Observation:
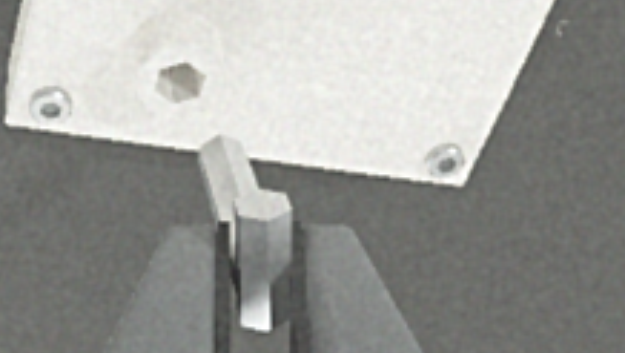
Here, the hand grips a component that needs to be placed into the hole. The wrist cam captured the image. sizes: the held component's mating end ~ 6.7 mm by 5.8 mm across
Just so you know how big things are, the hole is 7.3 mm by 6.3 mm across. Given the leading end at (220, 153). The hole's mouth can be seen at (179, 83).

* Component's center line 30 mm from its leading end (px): (259, 276)
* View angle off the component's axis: 30.0°
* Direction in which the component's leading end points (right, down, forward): [-0.16, -0.44, 0.88]
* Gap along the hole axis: 2.2 mm
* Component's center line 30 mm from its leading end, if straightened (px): (246, 319)
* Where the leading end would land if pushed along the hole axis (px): (218, 142)

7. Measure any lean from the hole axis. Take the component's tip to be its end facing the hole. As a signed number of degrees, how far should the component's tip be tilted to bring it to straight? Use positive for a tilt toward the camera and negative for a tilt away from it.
+12.0°

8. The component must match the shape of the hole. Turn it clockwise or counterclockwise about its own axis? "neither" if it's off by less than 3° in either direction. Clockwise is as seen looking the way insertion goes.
Clockwise

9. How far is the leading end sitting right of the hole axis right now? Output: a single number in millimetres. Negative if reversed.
4.0

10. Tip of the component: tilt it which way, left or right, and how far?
4.1° to the right

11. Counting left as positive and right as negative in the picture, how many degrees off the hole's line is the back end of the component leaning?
-4.1°

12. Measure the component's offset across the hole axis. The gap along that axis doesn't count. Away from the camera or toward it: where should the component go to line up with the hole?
Toward it

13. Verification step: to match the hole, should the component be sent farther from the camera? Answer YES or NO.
NO
